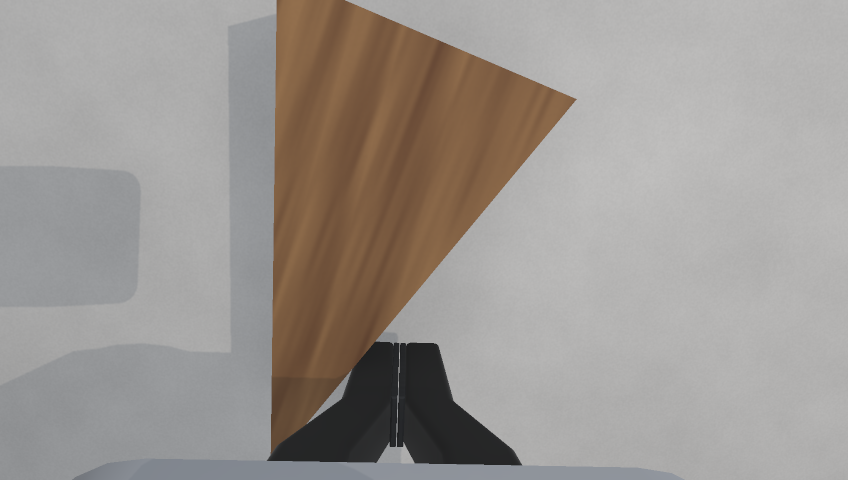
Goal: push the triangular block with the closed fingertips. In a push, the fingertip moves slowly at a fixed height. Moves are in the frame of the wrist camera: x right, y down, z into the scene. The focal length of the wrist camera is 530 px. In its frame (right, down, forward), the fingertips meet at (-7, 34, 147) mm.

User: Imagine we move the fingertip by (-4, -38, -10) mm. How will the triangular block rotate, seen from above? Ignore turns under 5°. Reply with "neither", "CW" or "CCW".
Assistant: CW

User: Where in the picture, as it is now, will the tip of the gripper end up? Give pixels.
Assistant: (380, 224)

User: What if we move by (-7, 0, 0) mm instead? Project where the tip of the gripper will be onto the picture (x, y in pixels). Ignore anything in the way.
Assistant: (373, 363)
